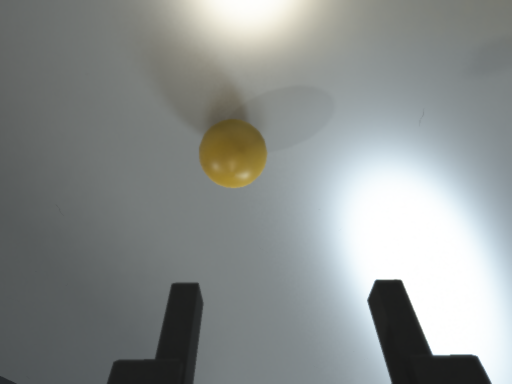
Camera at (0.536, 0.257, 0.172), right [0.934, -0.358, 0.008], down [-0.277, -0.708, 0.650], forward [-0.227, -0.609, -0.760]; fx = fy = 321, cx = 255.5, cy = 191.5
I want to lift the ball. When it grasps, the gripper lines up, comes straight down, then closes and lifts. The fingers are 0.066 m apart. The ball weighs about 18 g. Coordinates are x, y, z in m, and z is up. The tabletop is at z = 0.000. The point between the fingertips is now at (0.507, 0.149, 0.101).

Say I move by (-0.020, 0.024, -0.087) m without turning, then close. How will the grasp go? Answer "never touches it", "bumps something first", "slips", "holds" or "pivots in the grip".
holds

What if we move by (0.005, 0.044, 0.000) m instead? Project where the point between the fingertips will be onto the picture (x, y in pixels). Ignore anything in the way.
(256, 211)

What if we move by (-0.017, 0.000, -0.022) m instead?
(246, 255)
